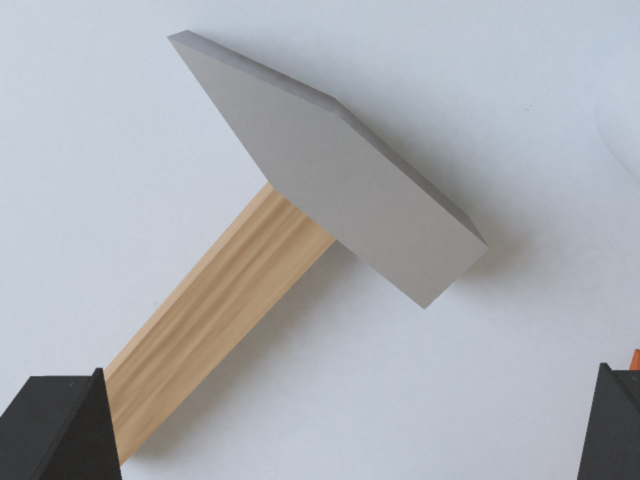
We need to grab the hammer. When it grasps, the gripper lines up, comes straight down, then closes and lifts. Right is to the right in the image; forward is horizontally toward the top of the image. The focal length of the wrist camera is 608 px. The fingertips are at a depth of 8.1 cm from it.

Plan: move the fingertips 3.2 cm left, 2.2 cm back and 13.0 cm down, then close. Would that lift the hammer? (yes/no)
no

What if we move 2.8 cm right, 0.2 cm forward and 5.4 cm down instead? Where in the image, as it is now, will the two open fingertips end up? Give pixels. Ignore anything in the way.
[323, 255] and [617, 252]

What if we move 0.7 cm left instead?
[60, 433] and [531, 429]

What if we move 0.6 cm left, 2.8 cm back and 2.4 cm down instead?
[141, 465] and [476, 462]
